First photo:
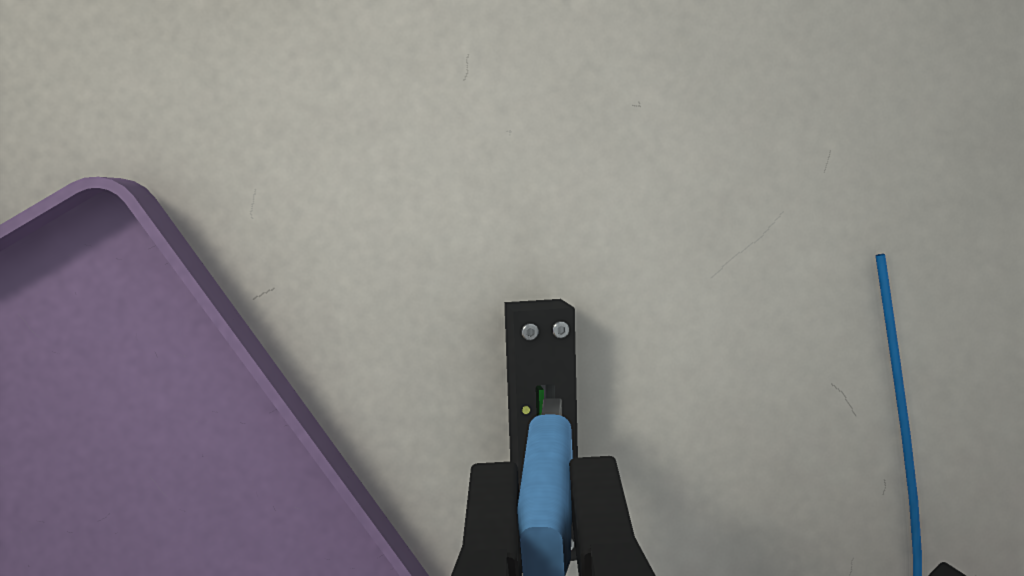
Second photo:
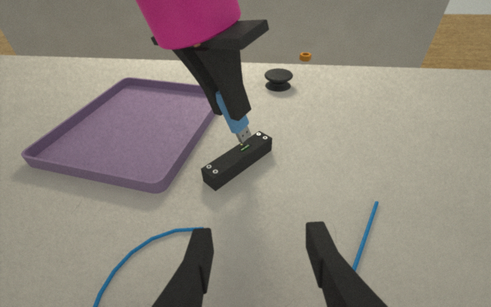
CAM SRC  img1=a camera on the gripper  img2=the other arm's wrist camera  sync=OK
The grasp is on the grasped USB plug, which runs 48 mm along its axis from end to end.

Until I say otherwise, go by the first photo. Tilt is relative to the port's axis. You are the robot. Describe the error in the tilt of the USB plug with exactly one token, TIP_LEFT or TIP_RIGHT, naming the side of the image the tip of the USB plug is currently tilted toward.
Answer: TIP_RIGHT

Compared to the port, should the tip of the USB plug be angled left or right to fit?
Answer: Left.

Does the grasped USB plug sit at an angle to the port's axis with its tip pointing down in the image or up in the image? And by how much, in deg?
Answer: 11° up

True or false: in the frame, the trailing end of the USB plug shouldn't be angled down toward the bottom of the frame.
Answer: True

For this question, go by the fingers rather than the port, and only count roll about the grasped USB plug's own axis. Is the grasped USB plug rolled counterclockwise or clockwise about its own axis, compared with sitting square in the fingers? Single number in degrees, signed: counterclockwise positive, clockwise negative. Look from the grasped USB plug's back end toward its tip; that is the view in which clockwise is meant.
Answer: 0

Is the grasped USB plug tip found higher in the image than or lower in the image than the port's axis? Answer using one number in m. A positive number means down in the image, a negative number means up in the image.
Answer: 0.000

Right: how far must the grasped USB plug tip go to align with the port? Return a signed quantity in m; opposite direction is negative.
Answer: 0.000

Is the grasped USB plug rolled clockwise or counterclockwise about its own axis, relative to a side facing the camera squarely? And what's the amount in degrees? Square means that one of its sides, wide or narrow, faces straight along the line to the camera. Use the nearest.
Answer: 7° counterclockwise

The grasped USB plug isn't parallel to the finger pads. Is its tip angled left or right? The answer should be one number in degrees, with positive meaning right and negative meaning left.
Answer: 5

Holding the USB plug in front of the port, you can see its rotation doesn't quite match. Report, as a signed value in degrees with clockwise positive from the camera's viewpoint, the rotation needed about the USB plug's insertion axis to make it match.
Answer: +2 degrees

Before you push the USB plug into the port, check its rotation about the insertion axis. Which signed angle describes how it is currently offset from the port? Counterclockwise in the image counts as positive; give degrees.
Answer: +2°
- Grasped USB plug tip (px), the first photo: [553, 419]
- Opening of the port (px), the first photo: [545, 408]
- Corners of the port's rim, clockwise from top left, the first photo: [535, 385], [554, 384], [556, 430], [536, 431]
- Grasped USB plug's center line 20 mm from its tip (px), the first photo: [549, 466]
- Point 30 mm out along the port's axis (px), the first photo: [575, 451]
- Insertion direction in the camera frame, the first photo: [-0.16, -0.14, 0.98]
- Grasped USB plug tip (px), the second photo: [245, 138]
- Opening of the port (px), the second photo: [245, 147]
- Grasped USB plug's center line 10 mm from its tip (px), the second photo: [241, 129]
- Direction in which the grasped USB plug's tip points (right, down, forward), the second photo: [0.35, 0.73, 0.59]
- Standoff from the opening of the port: 0.010 m
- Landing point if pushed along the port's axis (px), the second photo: [245, 147]
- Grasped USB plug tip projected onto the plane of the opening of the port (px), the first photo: [545, 407]

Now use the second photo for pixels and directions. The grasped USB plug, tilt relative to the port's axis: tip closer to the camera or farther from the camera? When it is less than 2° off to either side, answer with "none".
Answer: Closer

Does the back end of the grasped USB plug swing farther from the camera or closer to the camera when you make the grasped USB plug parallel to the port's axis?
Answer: Closer
